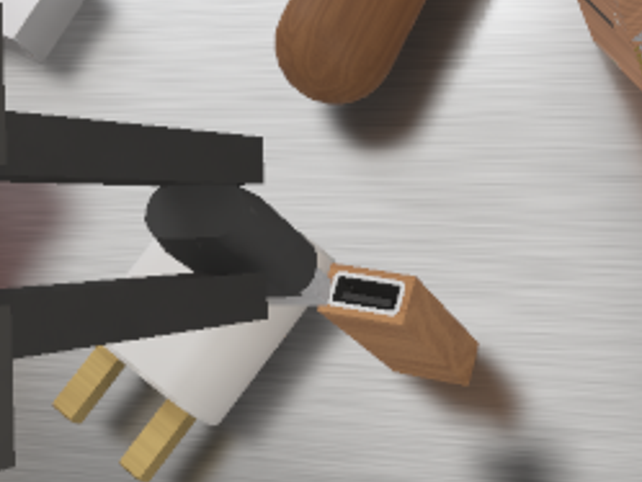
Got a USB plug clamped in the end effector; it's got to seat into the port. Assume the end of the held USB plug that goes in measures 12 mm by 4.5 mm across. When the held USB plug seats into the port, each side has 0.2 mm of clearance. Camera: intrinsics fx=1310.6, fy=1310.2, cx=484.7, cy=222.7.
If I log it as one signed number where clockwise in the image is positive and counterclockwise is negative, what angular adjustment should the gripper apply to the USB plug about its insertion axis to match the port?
9°
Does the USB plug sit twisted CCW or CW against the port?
It sits twisted 9° CCW.
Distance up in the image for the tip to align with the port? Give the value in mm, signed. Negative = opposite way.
6.3
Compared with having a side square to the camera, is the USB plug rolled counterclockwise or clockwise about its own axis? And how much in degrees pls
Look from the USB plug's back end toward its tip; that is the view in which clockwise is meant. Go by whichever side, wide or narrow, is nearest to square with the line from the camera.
counterclockwise, 35°
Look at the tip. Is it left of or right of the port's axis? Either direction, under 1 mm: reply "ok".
left
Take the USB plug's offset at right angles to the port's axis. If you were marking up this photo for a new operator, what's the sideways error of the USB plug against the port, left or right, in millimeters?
Left, 4.3 mm
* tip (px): (296,292)
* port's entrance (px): (366,293)
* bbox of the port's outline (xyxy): [331, 275, 401, 311]
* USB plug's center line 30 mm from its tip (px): (214,225)
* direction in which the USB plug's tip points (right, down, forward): [0.26, 0.37, 0.89]
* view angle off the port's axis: 28°
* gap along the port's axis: 20.5 mm
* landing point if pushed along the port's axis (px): (342,329)
